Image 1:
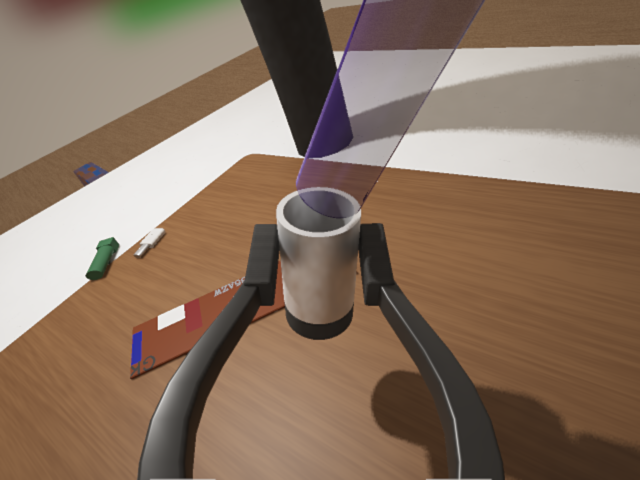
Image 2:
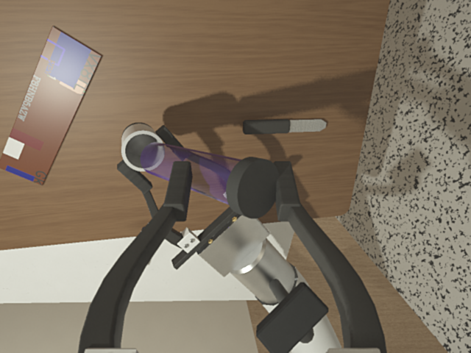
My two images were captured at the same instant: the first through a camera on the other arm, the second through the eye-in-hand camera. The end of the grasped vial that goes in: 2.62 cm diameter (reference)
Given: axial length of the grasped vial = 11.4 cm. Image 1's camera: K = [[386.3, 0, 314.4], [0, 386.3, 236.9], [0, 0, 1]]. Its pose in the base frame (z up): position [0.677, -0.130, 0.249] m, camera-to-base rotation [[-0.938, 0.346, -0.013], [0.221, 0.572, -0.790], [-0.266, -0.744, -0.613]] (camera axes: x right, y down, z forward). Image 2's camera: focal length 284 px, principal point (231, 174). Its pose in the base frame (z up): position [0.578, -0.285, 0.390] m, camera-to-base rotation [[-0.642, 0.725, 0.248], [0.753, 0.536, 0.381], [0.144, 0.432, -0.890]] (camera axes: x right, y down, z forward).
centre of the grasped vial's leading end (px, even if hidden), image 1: (329, 192)
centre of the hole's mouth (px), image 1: (318, 210)
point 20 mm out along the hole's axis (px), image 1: (318, 166)
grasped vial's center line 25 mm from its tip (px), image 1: (354, 140)
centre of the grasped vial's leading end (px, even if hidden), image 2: (155, 158)
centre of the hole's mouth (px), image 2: (143, 151)
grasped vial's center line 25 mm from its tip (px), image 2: (171, 163)
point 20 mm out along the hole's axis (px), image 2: (145, 156)
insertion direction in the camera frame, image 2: [-0.34, -0.27, 0.90]
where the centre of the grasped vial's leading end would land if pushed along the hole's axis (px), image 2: (153, 154)
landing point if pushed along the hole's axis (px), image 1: (328, 221)
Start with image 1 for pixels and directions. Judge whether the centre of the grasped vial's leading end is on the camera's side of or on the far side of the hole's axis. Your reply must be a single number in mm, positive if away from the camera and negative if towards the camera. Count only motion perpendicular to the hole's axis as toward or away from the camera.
-7.5
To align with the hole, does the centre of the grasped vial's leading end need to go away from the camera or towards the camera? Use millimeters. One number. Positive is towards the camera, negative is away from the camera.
-7.5
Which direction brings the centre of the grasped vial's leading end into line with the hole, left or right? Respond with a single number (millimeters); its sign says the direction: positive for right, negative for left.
-4.1
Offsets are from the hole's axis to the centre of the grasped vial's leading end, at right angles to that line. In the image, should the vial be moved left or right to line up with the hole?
Left
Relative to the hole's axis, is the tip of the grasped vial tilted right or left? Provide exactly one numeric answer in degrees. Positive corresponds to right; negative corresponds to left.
-18
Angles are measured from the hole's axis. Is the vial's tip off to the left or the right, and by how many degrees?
The left, 18°
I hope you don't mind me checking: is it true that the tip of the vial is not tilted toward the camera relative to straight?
Yes
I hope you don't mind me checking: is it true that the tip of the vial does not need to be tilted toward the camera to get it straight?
No
